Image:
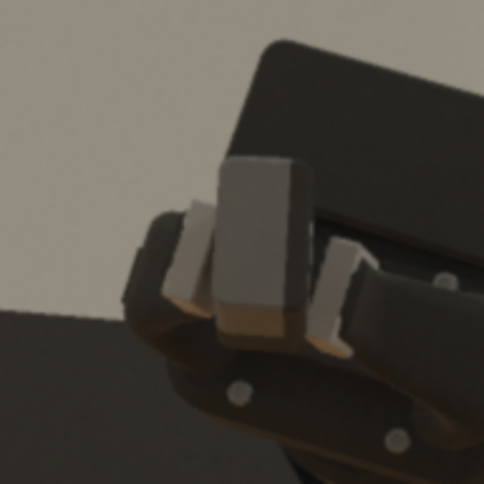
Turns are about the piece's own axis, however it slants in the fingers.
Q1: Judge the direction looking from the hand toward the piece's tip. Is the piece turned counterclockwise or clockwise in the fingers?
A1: Clockwise
